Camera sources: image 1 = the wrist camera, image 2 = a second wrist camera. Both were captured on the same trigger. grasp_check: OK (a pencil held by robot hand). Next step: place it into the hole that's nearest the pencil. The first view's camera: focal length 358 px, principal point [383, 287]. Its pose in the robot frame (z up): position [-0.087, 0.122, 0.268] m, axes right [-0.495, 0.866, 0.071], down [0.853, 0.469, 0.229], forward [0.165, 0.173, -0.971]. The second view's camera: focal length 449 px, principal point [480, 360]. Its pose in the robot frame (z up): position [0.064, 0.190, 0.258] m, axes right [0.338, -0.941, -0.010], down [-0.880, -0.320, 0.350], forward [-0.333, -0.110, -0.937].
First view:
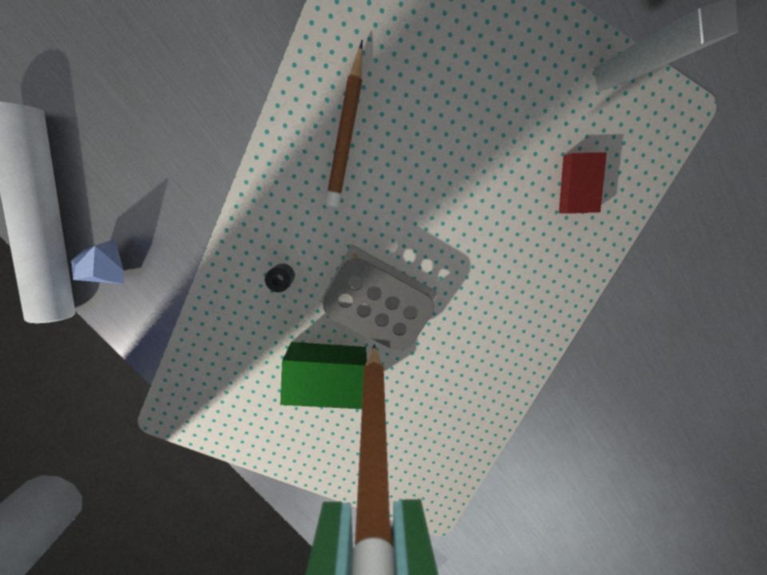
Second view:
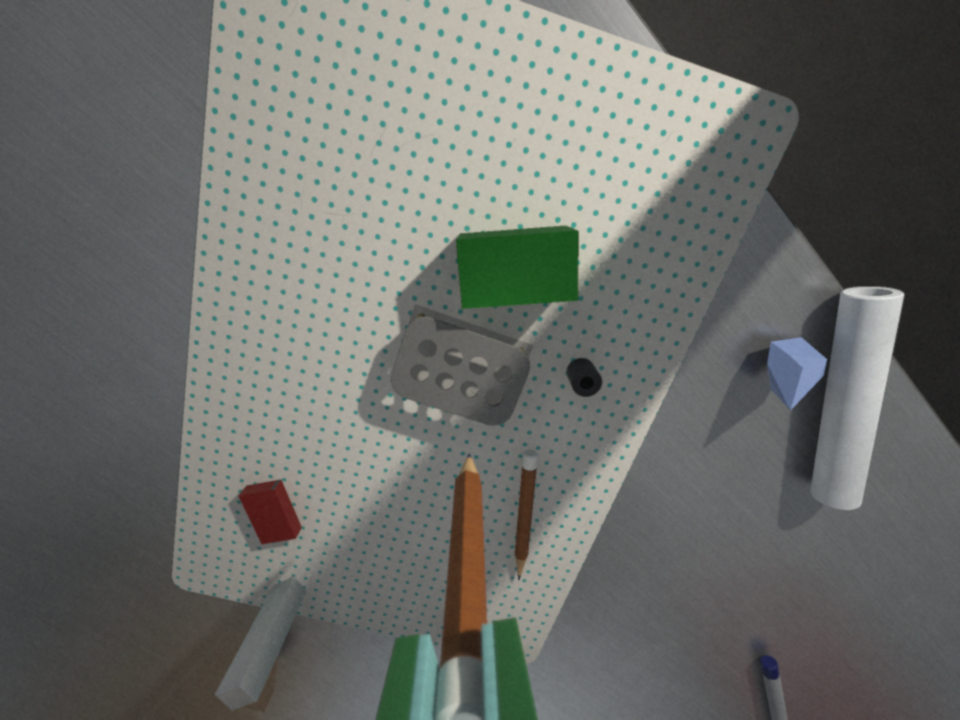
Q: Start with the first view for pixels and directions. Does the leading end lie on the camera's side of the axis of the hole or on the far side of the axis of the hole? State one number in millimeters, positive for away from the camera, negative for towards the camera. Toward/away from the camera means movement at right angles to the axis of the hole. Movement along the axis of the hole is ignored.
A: -0.1

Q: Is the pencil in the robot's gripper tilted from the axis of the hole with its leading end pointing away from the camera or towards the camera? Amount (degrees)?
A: Towards, 3 degrees
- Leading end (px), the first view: [374, 344]
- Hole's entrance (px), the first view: [374, 293]
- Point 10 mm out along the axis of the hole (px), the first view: [374, 298]
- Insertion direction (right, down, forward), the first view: [-0.02, -0.31, 0.95]
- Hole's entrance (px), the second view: [469, 389]
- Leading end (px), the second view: [469, 454]
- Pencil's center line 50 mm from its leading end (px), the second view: [467, 527]
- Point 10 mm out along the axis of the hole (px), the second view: [469, 395]
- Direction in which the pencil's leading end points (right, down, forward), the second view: [-0.02, -0.22, 0.98]
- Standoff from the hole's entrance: 79.2 mm
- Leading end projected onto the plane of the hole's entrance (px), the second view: [469, 389]
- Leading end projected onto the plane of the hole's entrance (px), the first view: [374, 293]
